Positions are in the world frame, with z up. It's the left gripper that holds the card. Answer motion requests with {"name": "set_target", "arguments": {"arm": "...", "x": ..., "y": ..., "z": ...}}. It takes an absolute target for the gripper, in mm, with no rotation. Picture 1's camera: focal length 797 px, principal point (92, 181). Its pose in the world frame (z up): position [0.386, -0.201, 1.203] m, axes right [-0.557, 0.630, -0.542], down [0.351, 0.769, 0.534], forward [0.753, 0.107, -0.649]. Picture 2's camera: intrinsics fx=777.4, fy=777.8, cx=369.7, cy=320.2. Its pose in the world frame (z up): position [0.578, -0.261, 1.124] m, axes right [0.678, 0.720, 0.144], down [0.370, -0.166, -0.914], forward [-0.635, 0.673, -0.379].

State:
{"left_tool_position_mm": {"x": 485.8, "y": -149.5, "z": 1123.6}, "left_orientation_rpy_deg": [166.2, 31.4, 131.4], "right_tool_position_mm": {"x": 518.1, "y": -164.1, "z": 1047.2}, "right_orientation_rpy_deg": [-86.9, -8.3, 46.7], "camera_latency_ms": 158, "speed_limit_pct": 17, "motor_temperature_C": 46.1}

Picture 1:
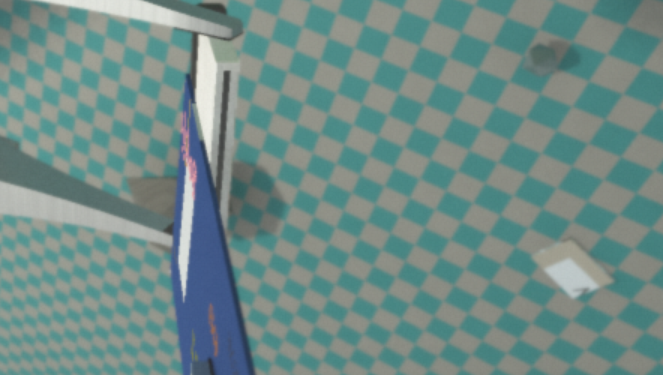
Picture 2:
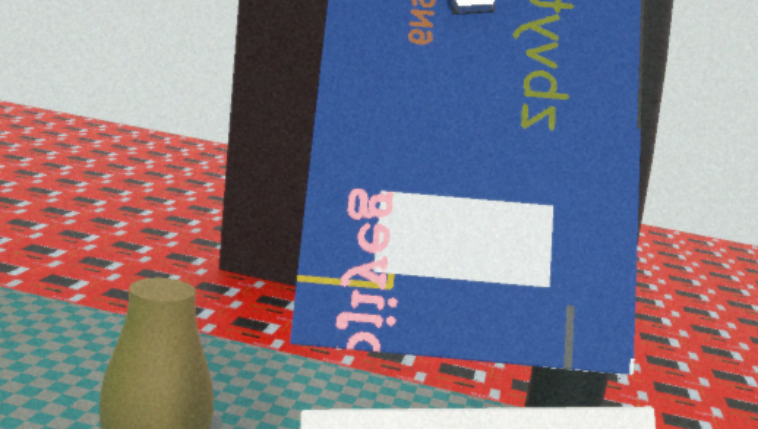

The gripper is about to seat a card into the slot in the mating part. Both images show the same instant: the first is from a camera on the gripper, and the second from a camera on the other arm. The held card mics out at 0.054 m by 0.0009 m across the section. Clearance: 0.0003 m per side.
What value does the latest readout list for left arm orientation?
[166.2, 31.4, 131.4]
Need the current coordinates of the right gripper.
{"x": 518.1, "y": -164.1, "z": 1047.2}
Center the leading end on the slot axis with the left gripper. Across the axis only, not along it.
{"name": "set_target", "arguments": {"arm": "left", "x": 482.3, "y": -140.4, "z": 1118.8}}
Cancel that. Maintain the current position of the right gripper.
{"name": "set_target", "arguments": {"arm": "right", "x": 518.1, "y": -164.1, "z": 1047.2}}
